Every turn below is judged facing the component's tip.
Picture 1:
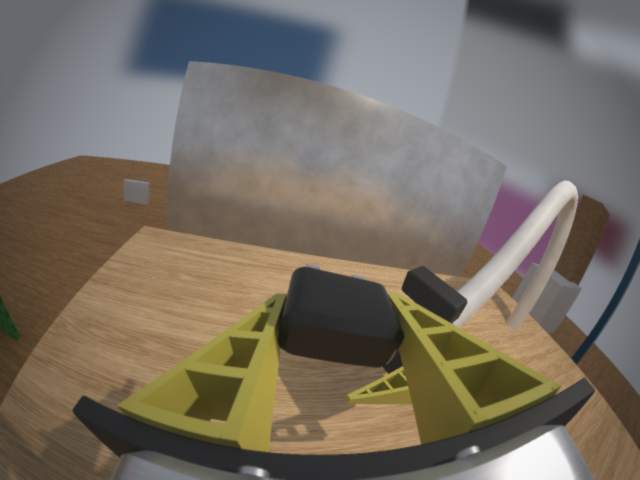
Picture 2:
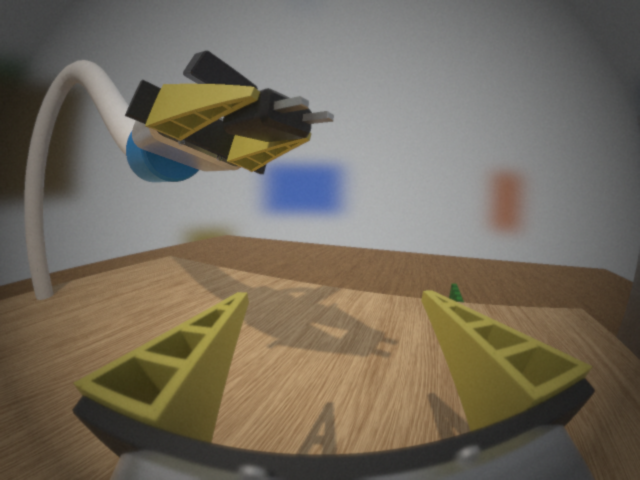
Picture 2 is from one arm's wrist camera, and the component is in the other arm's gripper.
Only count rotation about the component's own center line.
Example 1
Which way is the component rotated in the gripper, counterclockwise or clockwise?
counterclockwise
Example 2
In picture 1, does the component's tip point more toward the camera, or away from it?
away
